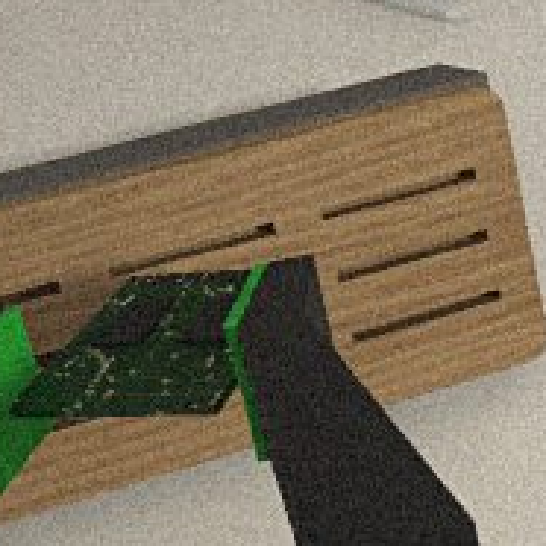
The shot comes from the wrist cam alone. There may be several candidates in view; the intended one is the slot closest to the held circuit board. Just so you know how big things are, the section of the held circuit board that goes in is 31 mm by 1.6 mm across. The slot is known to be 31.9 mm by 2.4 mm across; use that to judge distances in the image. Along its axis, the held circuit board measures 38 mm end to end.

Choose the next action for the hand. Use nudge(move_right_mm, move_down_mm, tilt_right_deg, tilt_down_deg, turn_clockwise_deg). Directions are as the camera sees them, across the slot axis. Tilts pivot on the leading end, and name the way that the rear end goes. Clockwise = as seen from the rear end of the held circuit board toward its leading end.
nudge(-2.6, 3.5, 27, -15, -2)

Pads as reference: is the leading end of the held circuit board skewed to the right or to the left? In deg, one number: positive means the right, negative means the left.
14.8

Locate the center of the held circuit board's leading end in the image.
[219, 274]

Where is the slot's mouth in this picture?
[193, 249]

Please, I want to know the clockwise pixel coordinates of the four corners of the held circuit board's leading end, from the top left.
[132, 275], [308, 264], [311, 273], [135, 283]

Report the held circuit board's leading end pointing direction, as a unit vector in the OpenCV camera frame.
[0.22, -0.49, 0.84]

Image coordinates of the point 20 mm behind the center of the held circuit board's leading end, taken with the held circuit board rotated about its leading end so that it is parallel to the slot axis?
[229, 307]

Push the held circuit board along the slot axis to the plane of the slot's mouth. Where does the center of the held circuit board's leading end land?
[206, 231]

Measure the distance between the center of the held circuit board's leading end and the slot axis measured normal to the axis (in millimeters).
4.3
